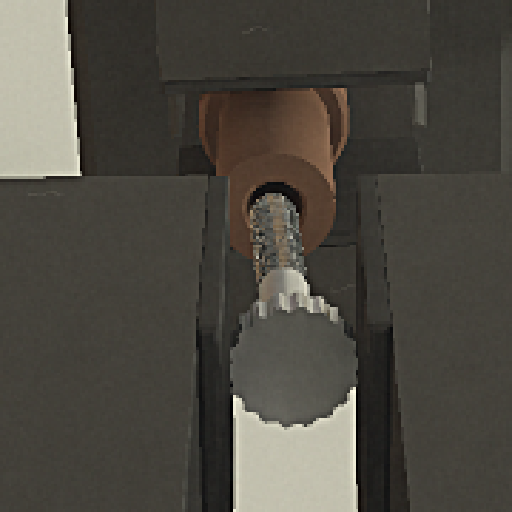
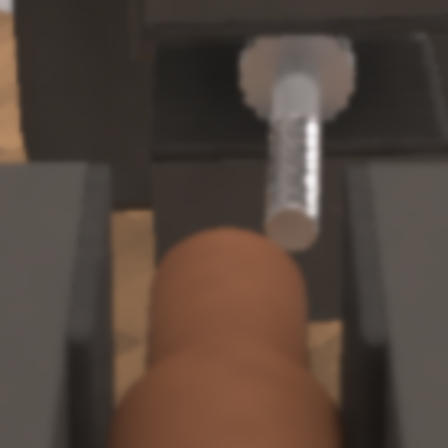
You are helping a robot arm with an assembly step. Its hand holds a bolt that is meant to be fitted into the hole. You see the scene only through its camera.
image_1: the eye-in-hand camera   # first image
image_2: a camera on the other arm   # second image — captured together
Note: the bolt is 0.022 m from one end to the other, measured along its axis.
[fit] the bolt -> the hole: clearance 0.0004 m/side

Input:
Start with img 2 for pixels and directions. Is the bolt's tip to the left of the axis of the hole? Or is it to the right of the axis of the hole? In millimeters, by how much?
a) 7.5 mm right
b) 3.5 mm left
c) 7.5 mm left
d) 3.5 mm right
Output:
d
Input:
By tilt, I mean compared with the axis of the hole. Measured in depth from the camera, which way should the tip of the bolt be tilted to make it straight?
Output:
Toward the camera
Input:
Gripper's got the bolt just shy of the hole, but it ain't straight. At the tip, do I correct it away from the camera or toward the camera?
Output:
Toward
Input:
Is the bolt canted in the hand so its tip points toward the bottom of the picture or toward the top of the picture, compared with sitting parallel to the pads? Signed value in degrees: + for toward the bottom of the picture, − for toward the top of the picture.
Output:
3
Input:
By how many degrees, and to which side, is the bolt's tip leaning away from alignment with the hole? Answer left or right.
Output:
2 degrees, left
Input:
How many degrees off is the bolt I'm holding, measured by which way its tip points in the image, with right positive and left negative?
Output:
-2°
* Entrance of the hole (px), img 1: [274, 208]
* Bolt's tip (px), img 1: [272, 214]
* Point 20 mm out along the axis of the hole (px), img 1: [276, 347]
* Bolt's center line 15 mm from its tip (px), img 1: [286, 313]
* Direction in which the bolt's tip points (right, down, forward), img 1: [-0.08, -0.33, 0.94]
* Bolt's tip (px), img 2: [291, 228]
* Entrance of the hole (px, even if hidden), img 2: [227, 299]
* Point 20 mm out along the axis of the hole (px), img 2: [227, 146]
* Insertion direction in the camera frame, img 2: [0.01, 0.42, -0.91]
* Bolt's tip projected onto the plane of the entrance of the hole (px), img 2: [295, 300]
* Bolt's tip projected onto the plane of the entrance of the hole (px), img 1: [272, 160]
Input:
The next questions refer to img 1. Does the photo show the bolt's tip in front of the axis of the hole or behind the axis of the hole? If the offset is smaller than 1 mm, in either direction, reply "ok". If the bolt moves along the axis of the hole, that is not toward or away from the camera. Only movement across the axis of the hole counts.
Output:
In front
